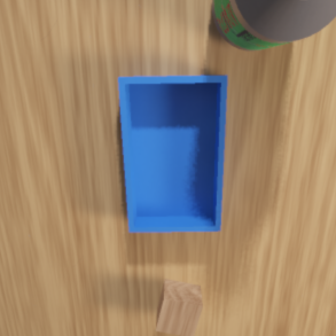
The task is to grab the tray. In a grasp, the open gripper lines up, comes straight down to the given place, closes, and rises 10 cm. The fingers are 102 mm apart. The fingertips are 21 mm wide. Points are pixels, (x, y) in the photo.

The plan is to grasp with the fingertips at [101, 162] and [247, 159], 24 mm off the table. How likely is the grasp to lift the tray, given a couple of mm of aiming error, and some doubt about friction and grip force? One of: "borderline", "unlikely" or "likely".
borderline
